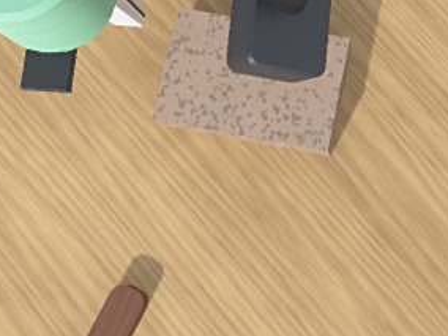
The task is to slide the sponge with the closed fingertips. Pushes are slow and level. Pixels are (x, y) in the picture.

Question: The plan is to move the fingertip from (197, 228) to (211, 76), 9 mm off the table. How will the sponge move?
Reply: It slides, and turns clockwise by about 30° (seen from above).
